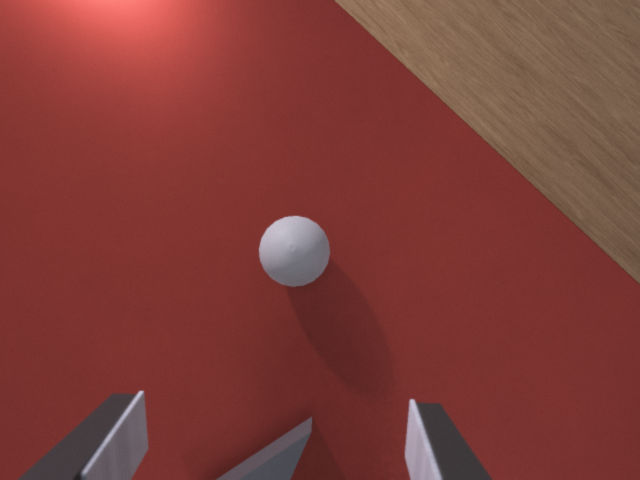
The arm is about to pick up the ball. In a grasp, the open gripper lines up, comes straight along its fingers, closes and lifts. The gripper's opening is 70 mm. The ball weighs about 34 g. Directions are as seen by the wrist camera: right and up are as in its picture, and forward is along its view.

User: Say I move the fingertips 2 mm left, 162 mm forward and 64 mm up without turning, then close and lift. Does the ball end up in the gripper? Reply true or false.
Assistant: false

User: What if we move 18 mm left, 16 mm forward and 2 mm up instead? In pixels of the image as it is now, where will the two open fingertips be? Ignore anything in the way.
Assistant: (109, 392) and (338, 399)

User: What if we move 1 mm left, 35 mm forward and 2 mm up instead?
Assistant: (185, 370) and (384, 376)

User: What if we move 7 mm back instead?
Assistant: (135, 431) and (412, 440)

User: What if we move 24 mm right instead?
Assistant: (234, 419) and (495, 427)
